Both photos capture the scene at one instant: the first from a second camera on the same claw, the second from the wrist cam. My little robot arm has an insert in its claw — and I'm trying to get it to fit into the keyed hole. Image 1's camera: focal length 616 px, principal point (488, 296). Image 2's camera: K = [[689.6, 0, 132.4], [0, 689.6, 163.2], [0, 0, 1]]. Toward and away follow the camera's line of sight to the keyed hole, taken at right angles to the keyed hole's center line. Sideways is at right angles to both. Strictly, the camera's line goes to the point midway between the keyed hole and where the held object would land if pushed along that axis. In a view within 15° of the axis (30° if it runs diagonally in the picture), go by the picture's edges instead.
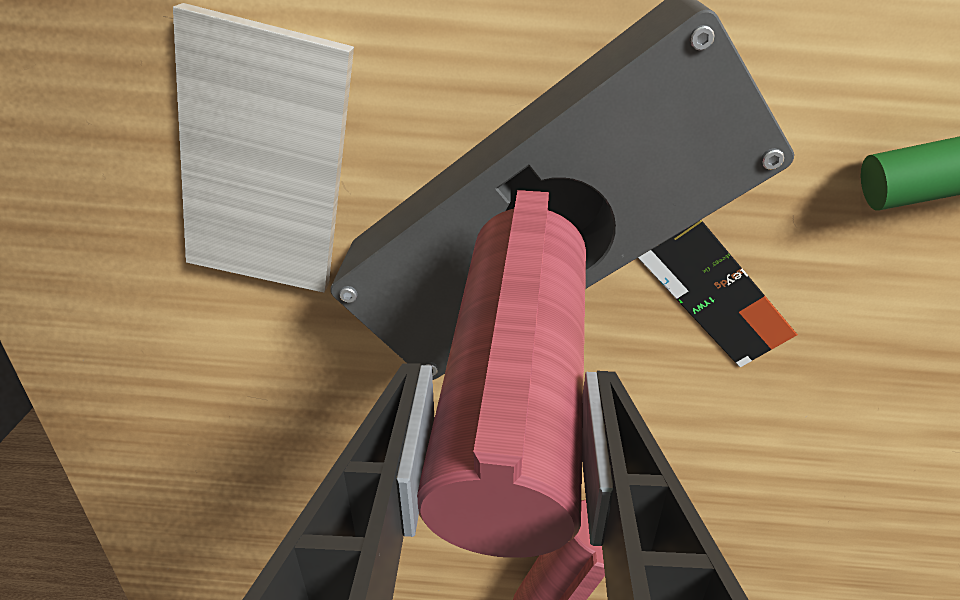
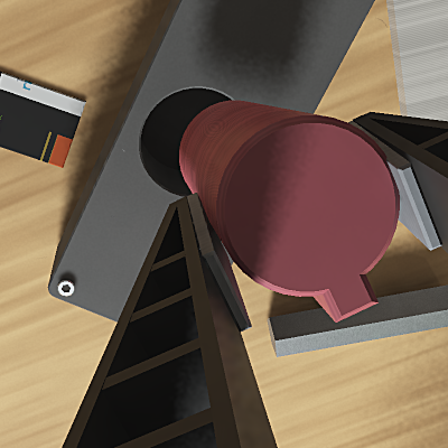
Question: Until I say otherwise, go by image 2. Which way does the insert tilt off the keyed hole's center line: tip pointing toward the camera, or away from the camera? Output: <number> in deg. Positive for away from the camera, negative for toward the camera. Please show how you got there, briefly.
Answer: Tip at (233, 154)
50 mm back along its center line: (271, 181)
If it were straight, that would be at (269, 221)
The difference has a component of 33.9 px toward the camera
At about 4.51 px/mm, that's 33.9 / 4.51 = 7.5 mm
Its back end leans asin(7.5 / 50) = 9° that way, so its tip points away from the camera
So: 9

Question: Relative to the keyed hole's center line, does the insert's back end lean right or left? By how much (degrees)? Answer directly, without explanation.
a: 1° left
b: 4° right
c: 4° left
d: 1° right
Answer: b

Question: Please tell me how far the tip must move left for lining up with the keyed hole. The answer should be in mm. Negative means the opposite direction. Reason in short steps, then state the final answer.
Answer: Tip at (233, 154), keyed hole at (196, 143)
Gap along the axis ≈ 16.9 mm
Pushed straight in, it lands at (224, 139)
Its miss has a component of 27.8 px right
Scale that way ≈ 3.35 px/mm
Offset = 27.8 / 3.35 = 8.3 mm
So: 8.3

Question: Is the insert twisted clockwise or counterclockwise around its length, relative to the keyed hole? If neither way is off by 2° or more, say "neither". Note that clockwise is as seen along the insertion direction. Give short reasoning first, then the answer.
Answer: Across its tip, its midline runs from (188, 176) to (278, 132)
Matched to the keyed hole, that would run from (212, 199) to (254, 109)
So it's rolled about 39° clockwise
So: clockwise
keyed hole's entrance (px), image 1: (557, 231)
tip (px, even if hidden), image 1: (530, 250)
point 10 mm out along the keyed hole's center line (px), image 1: (558, 248)
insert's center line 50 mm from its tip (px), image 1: (512, 394)
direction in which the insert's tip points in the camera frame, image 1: [0.13, -0.67, 0.73]
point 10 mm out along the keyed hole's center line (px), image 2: (199, 152)
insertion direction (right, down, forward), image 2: [-0.01, -0.29, 0.96]
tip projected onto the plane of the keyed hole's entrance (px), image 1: (529, 222)

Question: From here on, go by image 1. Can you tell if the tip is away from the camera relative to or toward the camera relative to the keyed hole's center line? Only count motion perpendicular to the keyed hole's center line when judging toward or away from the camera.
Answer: toward
